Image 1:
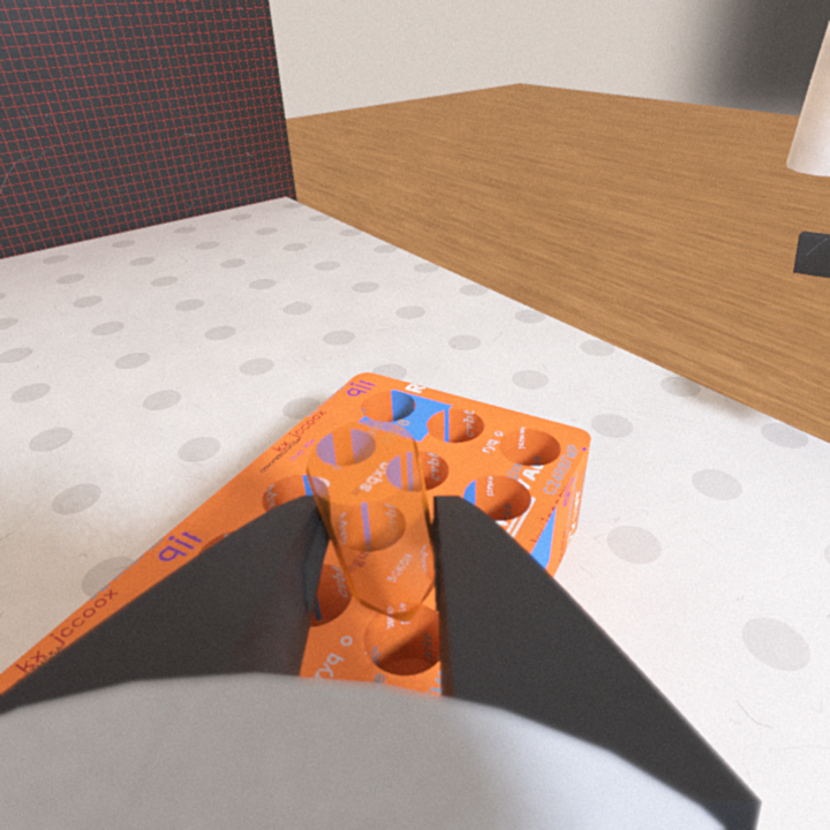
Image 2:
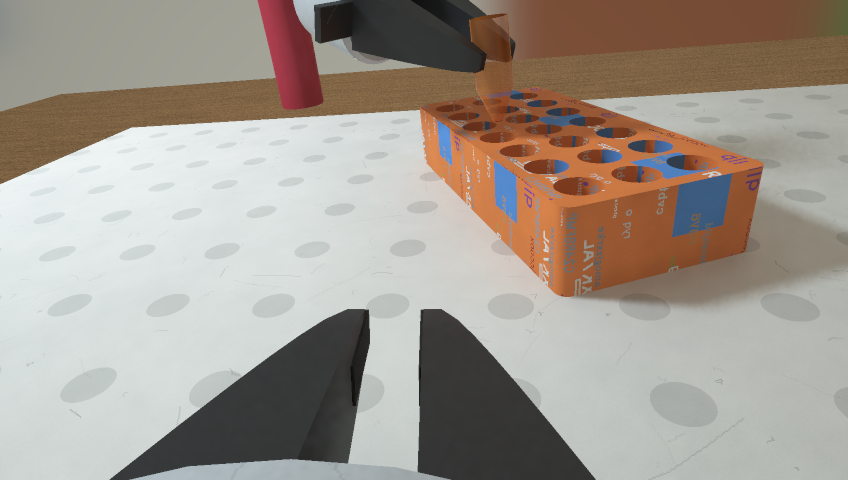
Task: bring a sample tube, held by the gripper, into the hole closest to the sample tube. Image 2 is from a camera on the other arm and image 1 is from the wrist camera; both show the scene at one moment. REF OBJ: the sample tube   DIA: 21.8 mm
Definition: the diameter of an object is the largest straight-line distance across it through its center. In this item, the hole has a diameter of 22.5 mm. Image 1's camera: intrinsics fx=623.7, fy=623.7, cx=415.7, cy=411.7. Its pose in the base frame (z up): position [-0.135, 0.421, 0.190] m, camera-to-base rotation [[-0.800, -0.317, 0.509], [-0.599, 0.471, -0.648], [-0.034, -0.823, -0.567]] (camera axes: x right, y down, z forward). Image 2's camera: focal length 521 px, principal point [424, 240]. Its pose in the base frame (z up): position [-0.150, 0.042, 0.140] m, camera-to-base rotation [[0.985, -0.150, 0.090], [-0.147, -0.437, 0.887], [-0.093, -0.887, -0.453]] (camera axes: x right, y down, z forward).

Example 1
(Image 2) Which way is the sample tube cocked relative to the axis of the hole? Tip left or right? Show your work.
Tip at [498, 121]
50 mm back along its center line: [489, 32]
If it were straight, that would be at [495, 32]
The difference has a component of 5.7 px left
At about 1.8 px/mm, that's 5.7 / 1.8 = 3.2 mm
Its top leans asin(3.2 / 50) = 4° that way, so its tip points right
Answer: Right
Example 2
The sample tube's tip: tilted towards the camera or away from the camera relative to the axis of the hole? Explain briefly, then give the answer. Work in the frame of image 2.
If it were straight, the sample tube would be seen about 75° from end-on
It's seen about 85° from end-on
Its top leans 85 - 75 = 10° away from the camera, so its tip points towards the camera
Answer: Towards
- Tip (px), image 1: [404, 612]
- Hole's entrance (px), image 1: [406, 637]
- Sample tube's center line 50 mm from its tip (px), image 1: [369, 487]
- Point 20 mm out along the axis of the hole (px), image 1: [402, 586]
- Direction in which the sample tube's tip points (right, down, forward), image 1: [0.13, 0.72, 0.68]
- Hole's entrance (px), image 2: [498, 137]
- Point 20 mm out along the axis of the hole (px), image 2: [497, 104]
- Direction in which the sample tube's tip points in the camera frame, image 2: [0.14, 0.95, 0.29]
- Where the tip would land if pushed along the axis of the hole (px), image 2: [498, 137]
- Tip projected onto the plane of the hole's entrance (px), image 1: [406, 636]
